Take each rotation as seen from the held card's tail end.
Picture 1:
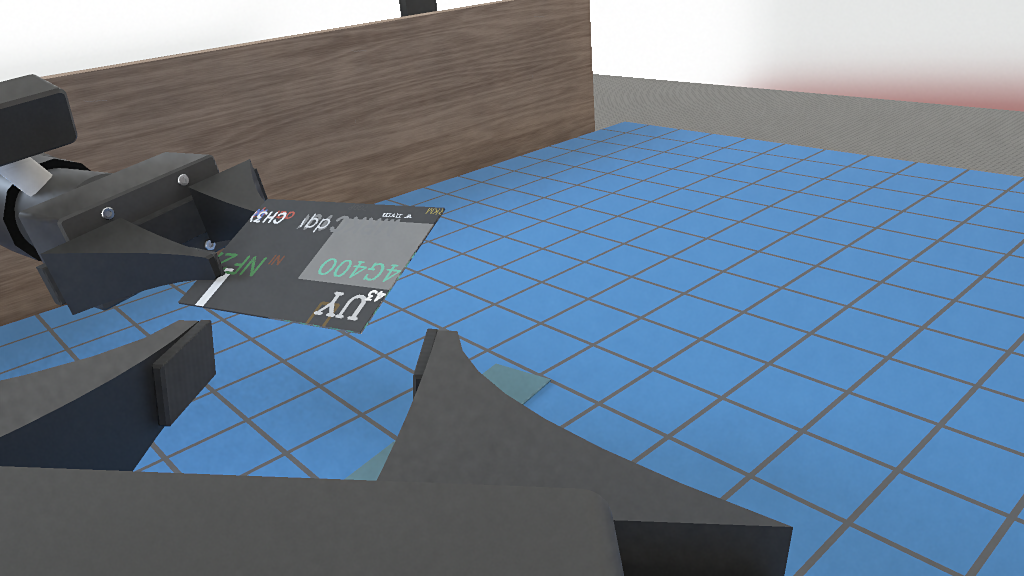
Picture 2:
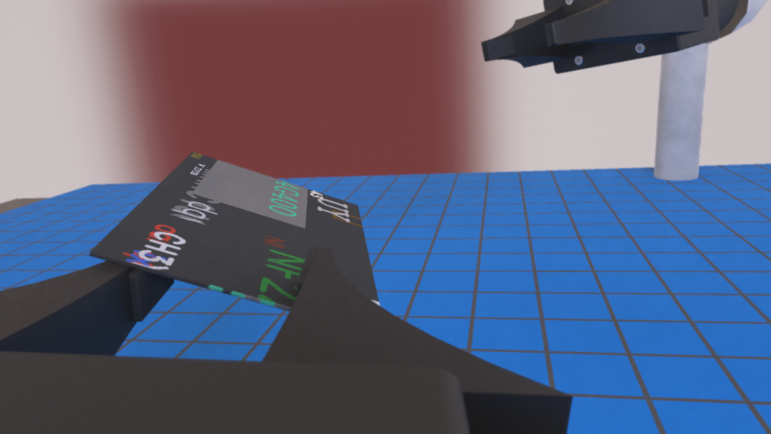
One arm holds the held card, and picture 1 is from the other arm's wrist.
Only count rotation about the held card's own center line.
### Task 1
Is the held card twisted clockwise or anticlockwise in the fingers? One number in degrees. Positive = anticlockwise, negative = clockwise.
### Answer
-18
